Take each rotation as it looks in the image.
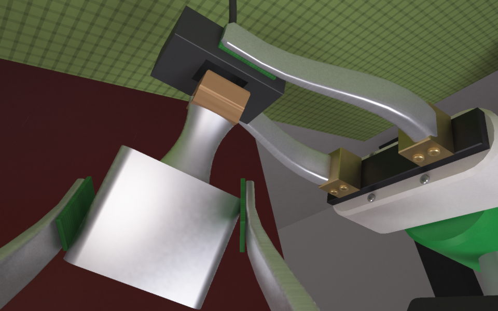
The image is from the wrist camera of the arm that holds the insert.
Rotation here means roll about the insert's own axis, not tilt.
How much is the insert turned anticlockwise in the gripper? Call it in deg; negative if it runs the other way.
-20
